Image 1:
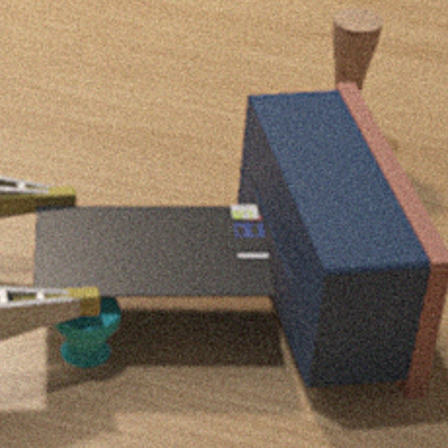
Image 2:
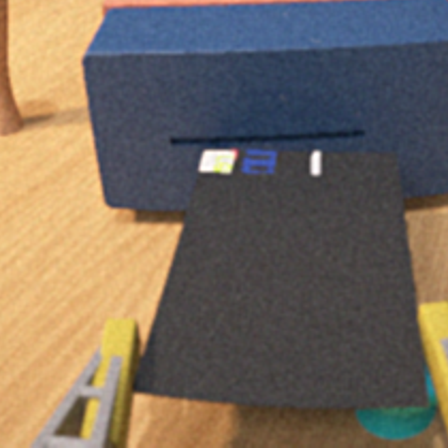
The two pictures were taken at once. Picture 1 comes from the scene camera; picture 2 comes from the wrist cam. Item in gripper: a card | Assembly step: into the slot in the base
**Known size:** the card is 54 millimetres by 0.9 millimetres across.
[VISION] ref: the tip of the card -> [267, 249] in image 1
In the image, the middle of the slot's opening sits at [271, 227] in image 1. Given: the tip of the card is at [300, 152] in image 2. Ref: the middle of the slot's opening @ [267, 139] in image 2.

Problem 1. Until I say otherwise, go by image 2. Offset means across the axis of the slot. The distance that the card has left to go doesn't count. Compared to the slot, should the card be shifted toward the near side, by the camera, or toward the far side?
Toward the near side, 3.5 mm.

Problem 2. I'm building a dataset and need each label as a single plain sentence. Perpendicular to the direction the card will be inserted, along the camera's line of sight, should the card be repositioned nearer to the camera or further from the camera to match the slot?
It should be repositioned nearer to the camera.
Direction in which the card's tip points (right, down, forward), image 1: [1.00, 0.00, 0.01]
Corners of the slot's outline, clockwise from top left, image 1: [254, 182], [290, 271], [289, 277], [254, 188]
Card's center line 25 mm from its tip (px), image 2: [295, 207]
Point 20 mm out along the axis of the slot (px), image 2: [270, 179]
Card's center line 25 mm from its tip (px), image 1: [199, 249]

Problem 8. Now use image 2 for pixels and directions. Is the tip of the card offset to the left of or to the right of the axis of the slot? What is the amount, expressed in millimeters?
8.8 mm right

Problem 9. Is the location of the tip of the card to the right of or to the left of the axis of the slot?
Right
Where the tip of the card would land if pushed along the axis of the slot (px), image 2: [299, 146]
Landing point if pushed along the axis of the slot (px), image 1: [276, 248]

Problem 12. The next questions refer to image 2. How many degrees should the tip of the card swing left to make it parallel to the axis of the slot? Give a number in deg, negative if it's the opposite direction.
7

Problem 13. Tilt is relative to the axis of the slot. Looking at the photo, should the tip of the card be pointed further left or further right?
It should be pointed further left.
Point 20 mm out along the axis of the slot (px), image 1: [219, 231]
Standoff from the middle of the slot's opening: 3.6 mm

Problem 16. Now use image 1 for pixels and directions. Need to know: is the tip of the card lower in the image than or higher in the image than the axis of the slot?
Lower

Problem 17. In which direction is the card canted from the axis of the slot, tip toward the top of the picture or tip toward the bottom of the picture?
Down

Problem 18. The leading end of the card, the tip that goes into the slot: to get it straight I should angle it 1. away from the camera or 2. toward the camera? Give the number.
1
